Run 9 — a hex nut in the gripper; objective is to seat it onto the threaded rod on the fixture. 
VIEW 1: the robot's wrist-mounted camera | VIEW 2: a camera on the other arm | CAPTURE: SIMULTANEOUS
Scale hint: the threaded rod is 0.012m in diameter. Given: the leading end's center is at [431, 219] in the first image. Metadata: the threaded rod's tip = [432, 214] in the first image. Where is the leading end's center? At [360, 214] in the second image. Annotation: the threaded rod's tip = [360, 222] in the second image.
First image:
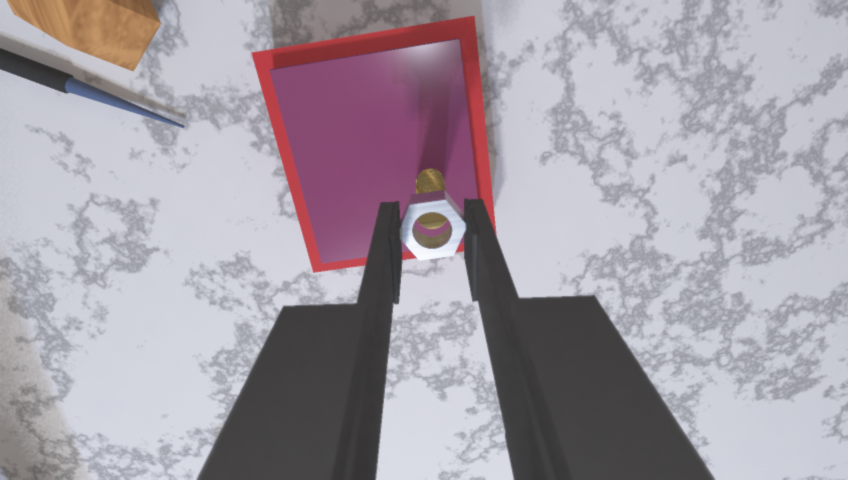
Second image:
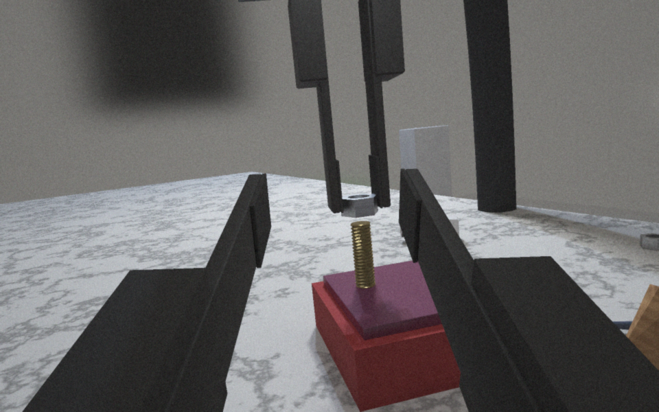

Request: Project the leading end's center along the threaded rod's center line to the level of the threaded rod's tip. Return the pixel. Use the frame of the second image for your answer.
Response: [360, 222]
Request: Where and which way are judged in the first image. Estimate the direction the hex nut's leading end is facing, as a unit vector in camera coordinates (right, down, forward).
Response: [0.00, -0.40, 0.92]
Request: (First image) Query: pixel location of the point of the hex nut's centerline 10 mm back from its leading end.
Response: [432, 230]
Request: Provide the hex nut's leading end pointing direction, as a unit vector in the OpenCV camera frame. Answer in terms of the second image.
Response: [0.09, 0.98, 0.16]
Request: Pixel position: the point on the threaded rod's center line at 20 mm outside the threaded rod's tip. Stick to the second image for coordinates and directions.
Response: [357, 188]
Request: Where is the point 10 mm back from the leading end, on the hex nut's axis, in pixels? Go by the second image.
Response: [358, 196]
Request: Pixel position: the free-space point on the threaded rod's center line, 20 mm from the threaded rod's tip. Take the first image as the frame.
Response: [433, 237]
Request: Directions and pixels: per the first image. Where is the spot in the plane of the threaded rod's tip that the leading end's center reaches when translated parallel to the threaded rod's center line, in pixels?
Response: [431, 213]
